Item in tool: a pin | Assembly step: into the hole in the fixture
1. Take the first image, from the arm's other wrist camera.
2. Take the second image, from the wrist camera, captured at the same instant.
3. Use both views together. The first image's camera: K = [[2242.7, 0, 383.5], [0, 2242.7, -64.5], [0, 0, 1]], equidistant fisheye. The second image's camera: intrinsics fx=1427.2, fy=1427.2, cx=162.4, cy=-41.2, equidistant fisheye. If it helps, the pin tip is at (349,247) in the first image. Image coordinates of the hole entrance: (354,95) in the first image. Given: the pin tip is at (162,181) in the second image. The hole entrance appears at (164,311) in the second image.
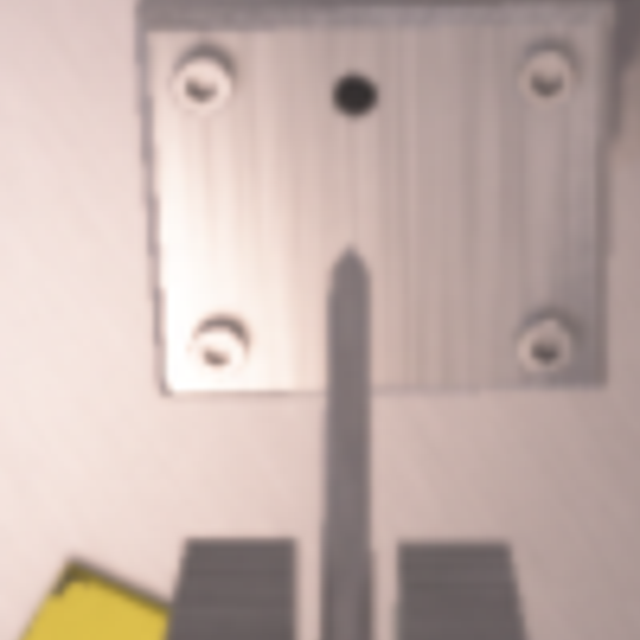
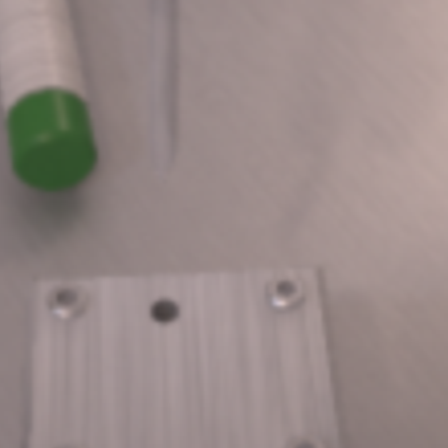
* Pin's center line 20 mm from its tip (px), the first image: (348,399)
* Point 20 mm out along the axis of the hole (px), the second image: (162,207)
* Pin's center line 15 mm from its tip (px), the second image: (162,90)
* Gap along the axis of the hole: 25.7 mm
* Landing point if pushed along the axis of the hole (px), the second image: (166,318)
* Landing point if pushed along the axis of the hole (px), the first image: (356,110)
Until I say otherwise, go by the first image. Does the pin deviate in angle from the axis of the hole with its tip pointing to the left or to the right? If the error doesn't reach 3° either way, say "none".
none
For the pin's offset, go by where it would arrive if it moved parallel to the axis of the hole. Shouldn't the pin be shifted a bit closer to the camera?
Yes
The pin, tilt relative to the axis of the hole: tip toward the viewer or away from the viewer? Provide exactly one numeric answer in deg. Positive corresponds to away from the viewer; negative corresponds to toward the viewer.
-2.7
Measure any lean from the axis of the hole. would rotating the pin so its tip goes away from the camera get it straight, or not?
yes
